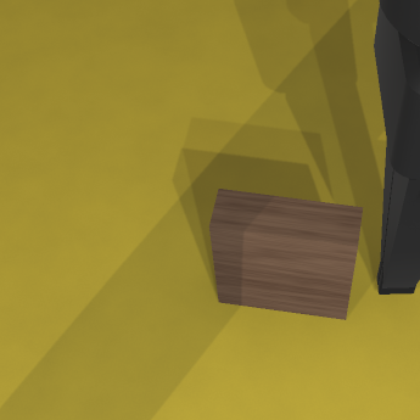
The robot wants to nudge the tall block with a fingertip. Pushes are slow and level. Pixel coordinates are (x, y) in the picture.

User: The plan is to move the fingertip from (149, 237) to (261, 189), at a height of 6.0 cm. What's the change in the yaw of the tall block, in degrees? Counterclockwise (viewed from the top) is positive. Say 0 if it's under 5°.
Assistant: -27
